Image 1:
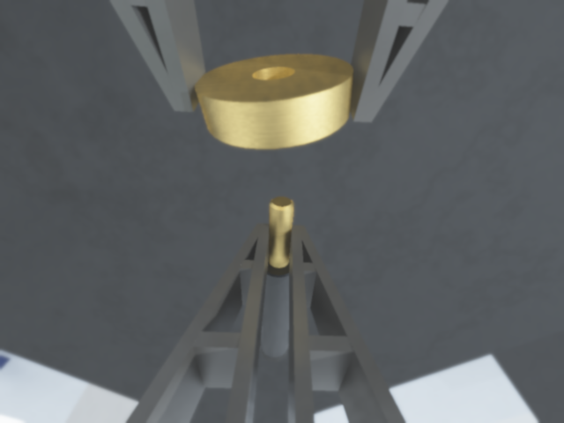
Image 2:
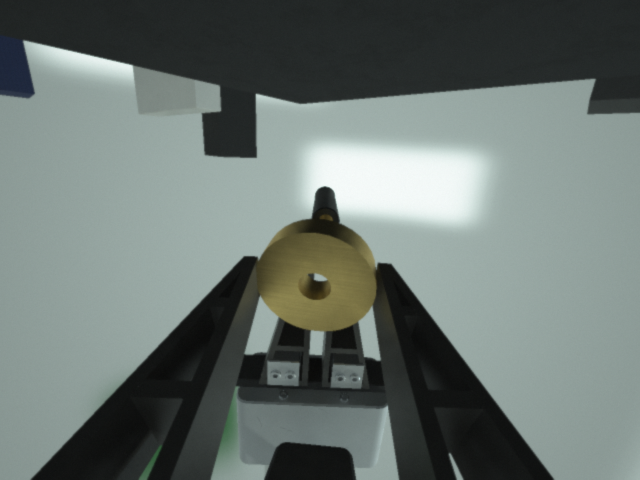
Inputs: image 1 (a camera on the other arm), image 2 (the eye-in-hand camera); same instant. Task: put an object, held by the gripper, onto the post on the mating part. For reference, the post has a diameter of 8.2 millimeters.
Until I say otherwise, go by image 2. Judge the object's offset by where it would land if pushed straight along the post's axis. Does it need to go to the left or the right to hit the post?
right
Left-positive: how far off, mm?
2.2 mm
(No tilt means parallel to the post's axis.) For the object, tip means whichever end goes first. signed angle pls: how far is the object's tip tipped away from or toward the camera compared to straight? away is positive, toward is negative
-9°
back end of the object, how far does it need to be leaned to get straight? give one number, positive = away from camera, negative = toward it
-9°
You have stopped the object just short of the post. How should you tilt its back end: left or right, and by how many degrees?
Right, 8°
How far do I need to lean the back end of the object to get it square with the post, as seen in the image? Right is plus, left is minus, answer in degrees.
8°
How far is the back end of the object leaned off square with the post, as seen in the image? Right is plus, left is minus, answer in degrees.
-8°
